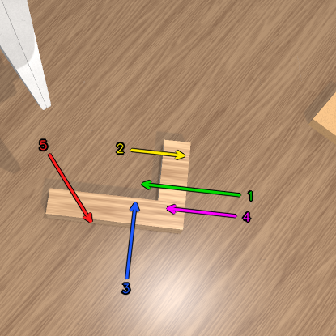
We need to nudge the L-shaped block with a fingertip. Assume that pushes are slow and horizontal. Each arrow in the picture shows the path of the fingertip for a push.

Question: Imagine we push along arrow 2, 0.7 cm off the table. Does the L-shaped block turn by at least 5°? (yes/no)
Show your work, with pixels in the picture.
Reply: The push goes from (131, 150) to (183, 155).
In the picture, it goes mostly right.
The center of mass is at (134, 198).
The push's line passes above the center of mass.
Pushing right, above the center of mass, turns it clockwise.
Answer: yes
